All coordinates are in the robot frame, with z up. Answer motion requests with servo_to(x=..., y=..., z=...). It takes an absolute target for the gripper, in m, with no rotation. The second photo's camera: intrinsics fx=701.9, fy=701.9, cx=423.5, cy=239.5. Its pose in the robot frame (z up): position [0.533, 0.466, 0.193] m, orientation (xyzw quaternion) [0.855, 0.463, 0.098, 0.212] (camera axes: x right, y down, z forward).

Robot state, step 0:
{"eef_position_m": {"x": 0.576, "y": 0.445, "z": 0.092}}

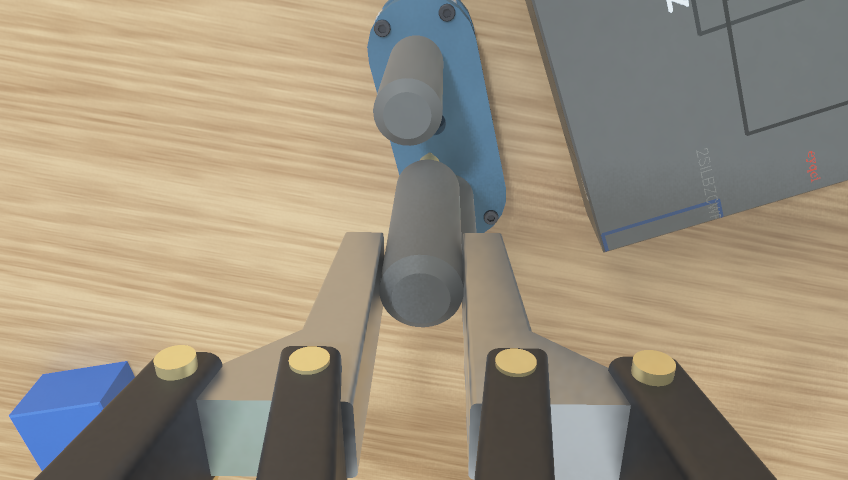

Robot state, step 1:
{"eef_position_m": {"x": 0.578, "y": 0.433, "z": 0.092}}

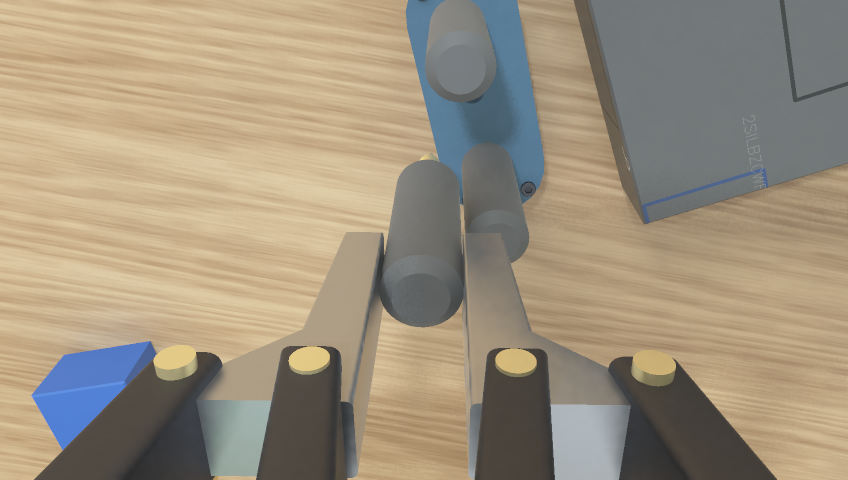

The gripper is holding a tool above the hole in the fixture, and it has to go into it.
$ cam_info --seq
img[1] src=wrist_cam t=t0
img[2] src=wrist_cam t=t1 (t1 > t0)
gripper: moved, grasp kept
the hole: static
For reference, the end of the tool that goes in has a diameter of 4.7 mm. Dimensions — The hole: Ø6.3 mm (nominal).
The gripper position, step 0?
{"x": 0.576, "y": 0.445, "z": 0.092}
